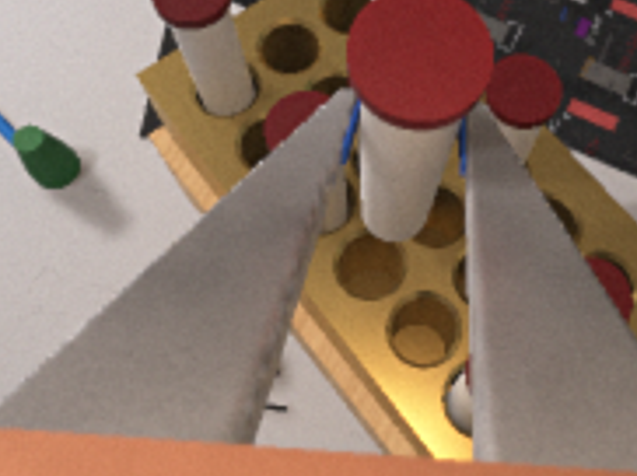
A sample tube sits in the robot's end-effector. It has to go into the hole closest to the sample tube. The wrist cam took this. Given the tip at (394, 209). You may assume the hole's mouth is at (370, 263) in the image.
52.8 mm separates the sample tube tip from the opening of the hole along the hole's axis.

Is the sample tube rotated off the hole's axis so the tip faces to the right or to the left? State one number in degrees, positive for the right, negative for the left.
-0.9

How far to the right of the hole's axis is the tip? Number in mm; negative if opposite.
8

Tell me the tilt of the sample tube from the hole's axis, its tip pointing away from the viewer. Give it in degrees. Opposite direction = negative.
6.5
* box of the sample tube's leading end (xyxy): [364, 180, 424, 239]
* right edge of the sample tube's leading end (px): (424, 210)
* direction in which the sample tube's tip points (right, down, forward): [-0.13, 0.31, 0.94]
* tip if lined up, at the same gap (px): (370, 218)
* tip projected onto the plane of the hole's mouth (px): (391, 255)
